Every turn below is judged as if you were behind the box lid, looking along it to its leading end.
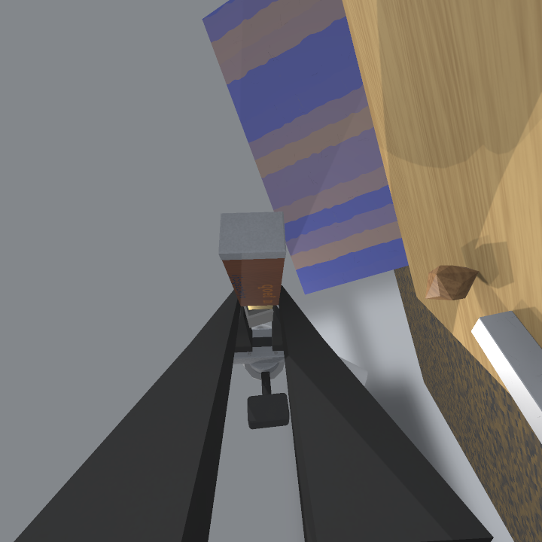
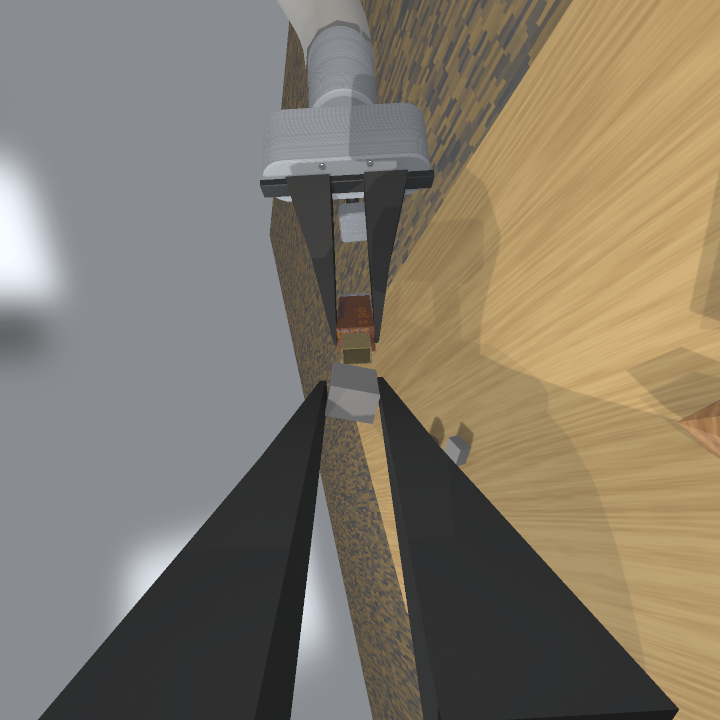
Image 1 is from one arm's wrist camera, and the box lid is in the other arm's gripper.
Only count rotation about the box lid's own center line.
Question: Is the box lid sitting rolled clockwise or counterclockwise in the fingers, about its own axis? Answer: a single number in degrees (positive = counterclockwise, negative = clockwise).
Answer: -15
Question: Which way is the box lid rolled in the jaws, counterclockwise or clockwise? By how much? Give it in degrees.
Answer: Clockwise, 15°
